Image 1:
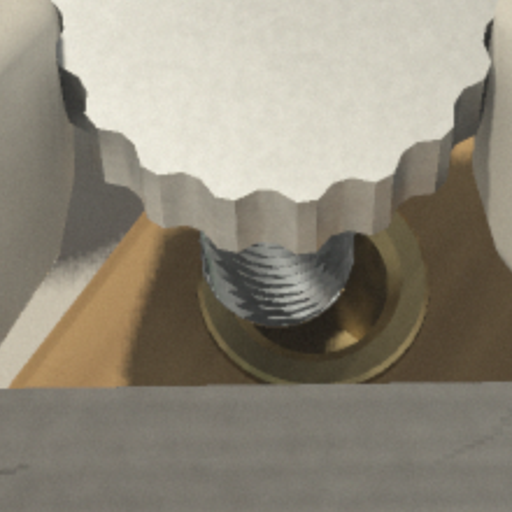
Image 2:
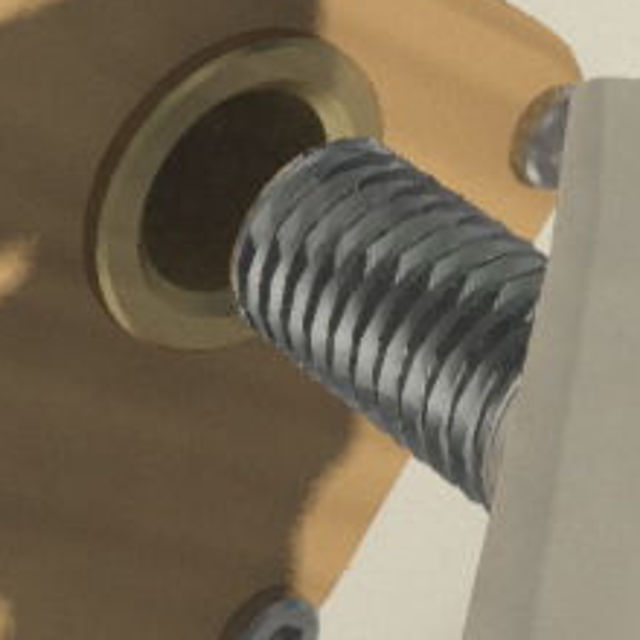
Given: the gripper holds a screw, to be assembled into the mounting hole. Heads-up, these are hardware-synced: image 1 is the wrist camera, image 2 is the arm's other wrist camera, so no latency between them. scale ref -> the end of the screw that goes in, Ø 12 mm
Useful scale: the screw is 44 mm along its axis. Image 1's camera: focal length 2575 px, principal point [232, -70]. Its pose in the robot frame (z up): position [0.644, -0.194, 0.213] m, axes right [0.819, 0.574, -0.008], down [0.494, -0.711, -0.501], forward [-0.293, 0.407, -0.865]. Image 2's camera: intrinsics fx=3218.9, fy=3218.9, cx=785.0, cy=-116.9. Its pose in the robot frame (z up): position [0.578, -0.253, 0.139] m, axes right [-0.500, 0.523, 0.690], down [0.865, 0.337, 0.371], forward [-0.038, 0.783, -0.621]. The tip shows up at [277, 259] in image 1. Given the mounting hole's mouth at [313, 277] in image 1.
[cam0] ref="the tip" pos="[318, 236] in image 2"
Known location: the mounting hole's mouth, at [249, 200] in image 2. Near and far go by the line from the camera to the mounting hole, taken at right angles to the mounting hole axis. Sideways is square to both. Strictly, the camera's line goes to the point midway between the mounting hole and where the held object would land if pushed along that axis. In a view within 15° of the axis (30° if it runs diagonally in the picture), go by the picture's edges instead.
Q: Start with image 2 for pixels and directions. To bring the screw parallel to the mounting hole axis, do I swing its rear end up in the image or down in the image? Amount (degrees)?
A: 0°
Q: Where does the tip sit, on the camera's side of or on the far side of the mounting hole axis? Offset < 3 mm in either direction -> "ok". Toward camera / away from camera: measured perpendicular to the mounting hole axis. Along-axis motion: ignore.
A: Camera's side
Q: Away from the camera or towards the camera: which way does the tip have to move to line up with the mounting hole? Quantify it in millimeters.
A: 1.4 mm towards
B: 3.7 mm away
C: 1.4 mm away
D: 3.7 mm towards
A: B
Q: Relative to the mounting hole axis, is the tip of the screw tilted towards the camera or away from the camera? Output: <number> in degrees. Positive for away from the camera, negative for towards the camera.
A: 1
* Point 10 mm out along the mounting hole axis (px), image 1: [315, 228]
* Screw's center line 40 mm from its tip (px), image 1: [274, 24]
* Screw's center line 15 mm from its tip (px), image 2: [498, 367]
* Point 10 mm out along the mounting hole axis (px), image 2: [360, 281]
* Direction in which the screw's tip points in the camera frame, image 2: [-0.68, -0.36, 0.63]
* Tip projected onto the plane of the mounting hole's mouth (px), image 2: [218, 162]
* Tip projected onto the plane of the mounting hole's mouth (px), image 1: [276, 302]
